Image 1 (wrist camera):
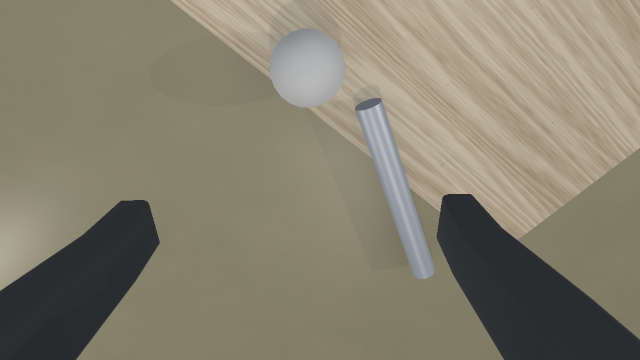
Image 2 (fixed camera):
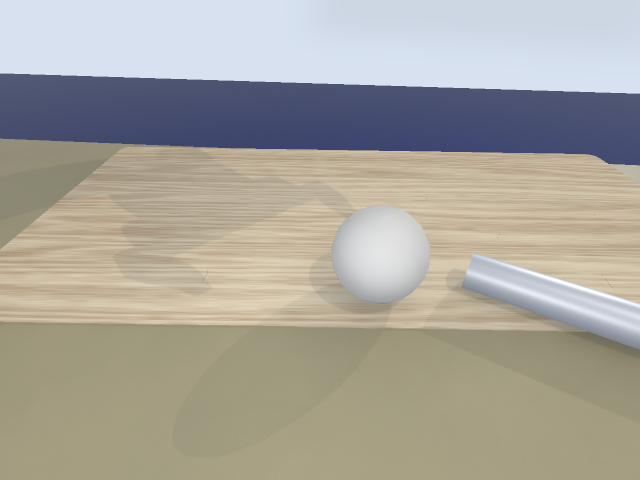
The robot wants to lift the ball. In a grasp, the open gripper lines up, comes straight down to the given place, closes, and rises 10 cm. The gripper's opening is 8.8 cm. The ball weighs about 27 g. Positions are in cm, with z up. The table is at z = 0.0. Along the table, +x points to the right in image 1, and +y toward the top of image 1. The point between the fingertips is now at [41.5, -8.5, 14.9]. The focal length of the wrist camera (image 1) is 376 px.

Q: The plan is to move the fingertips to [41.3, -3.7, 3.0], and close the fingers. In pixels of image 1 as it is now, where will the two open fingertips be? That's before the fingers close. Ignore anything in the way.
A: [220, 20] and [387, 15]

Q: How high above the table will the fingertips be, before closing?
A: 3.0 cm

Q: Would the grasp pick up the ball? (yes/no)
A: no

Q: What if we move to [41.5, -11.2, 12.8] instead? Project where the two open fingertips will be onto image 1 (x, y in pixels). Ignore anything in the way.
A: [189, 248] and [414, 244]

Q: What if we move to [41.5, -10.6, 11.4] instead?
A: [198, 217] and [408, 213]

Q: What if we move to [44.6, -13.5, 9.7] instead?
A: [279, 246] and [458, 243]
